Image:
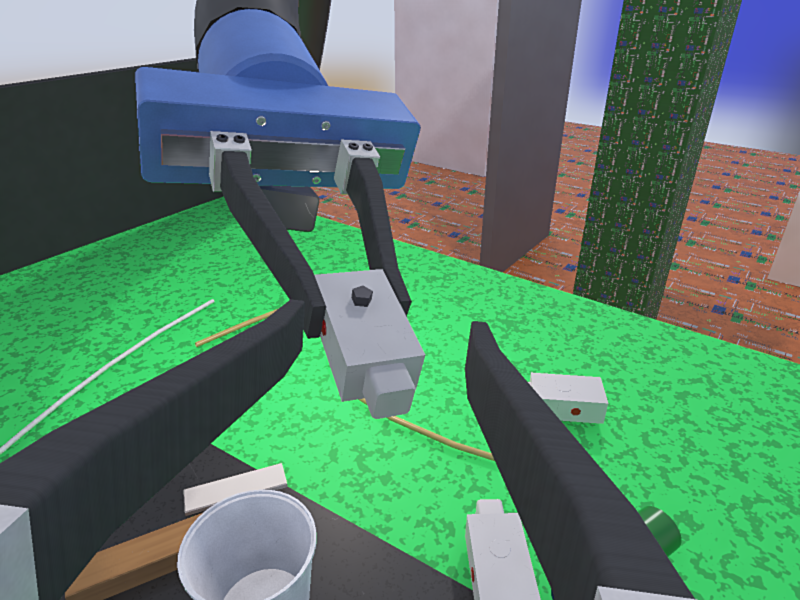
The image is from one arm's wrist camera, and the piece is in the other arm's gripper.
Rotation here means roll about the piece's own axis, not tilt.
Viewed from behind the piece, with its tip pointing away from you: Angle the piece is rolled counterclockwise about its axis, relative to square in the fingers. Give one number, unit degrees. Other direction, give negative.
-4.1
